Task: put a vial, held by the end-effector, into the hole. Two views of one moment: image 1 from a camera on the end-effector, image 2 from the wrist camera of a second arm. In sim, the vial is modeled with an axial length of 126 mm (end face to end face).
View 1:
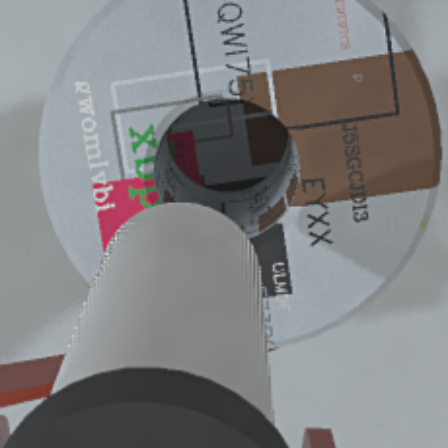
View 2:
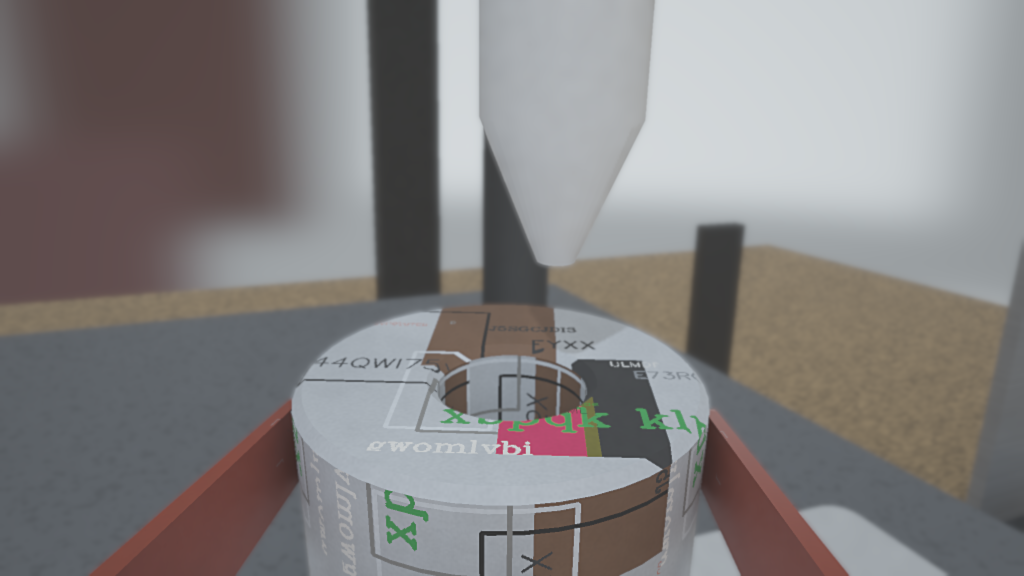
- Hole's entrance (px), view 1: (226, 172)
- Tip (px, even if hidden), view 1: (184, 246)
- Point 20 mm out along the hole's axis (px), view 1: (226, 190)
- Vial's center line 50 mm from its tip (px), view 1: (174, 326)
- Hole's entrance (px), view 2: (511, 377)
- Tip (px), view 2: (555, 260)
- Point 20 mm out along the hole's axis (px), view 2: (512, 284)
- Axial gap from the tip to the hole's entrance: 27.7 mm
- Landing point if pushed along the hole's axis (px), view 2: (551, 400)
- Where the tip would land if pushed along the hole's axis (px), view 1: (189, 215)

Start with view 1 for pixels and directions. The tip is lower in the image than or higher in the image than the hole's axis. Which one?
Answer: Lower

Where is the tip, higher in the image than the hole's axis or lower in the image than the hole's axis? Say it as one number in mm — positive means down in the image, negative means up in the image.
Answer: 9.1

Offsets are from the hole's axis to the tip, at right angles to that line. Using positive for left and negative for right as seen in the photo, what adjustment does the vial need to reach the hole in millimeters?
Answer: -7.8 mm

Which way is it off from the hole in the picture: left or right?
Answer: Left

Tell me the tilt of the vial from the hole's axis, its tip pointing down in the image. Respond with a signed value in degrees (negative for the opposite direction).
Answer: 0
